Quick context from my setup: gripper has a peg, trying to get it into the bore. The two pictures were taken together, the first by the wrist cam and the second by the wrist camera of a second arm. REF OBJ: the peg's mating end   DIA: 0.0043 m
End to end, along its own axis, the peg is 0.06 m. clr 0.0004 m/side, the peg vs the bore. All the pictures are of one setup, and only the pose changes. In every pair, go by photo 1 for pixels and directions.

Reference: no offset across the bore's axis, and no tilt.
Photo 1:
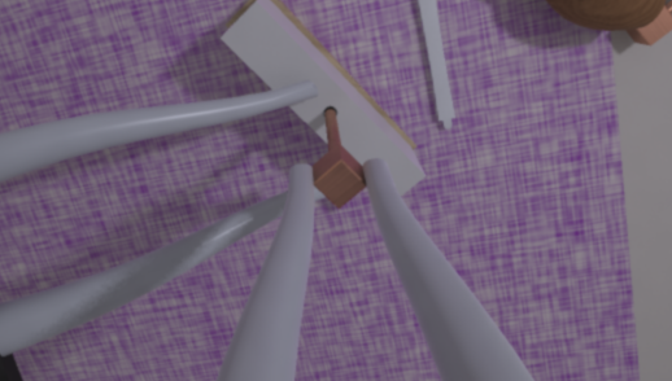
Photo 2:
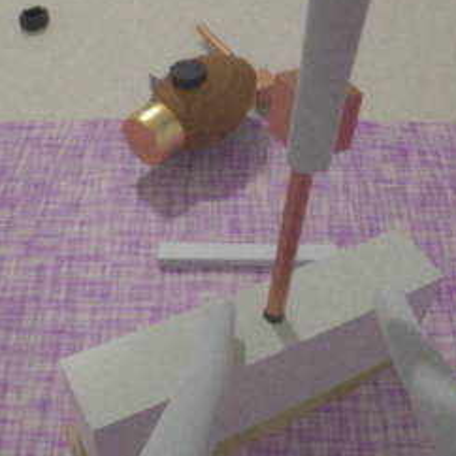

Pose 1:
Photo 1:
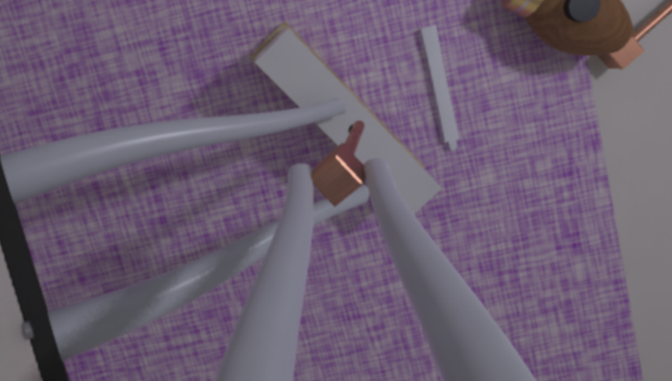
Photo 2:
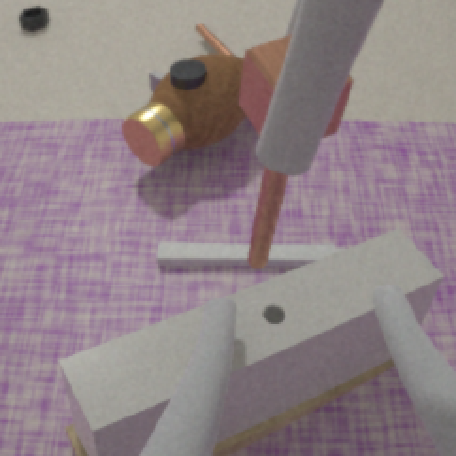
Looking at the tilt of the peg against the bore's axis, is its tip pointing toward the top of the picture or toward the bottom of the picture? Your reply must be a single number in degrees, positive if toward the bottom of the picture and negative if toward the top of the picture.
-3.6

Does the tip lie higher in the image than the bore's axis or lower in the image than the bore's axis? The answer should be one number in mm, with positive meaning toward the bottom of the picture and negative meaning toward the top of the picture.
-5.5

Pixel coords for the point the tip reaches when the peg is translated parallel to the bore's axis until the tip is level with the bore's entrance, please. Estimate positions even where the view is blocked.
(350, 117)

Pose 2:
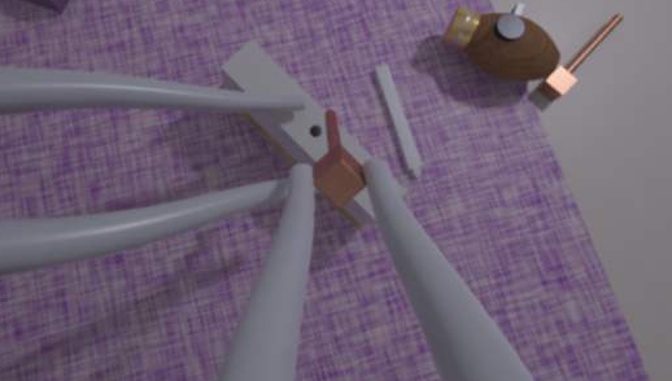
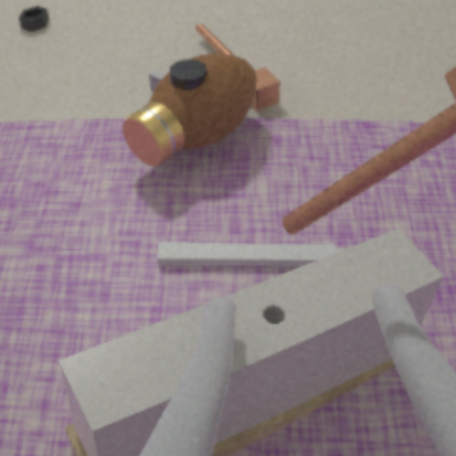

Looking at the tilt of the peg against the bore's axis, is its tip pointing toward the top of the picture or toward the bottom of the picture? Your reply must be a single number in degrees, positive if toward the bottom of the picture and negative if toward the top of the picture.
-32.3

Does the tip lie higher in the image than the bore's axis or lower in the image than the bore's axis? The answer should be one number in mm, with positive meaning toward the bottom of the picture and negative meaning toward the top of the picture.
-0.5

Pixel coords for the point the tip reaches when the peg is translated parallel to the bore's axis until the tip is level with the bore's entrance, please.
(320, 130)

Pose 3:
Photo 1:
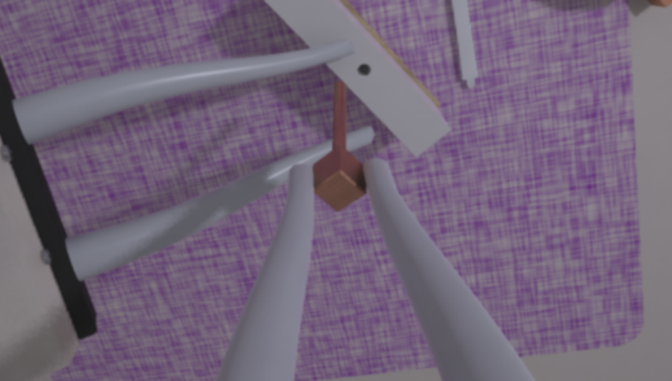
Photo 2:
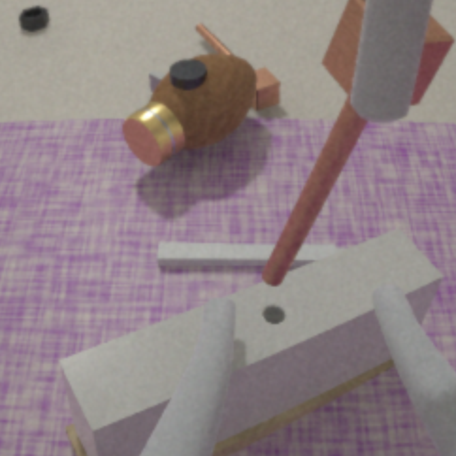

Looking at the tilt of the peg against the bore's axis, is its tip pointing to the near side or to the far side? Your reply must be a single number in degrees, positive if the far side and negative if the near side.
-9.7

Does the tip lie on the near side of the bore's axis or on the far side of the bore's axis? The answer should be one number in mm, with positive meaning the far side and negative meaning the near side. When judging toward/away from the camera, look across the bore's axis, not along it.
-4.0

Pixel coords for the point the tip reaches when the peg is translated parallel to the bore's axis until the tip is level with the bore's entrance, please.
(337, 67)

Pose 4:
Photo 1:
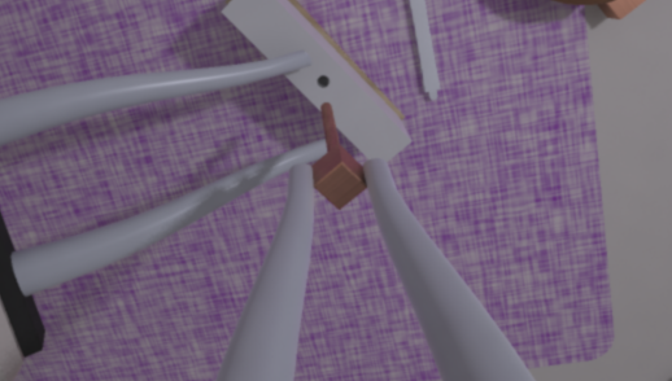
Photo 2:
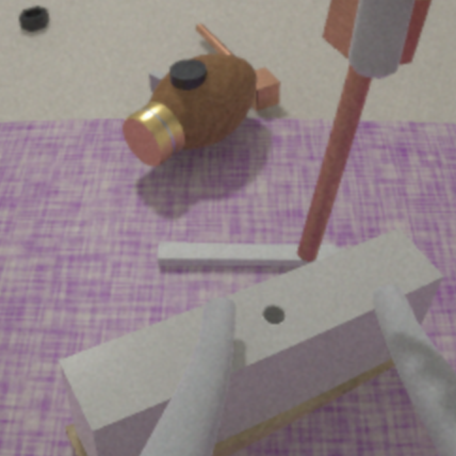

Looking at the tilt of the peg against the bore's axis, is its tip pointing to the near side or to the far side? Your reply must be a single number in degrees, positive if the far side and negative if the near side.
-2.9

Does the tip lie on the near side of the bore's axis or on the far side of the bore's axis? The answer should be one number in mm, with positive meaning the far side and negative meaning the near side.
4.2

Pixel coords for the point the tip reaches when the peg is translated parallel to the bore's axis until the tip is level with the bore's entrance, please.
(324, 91)
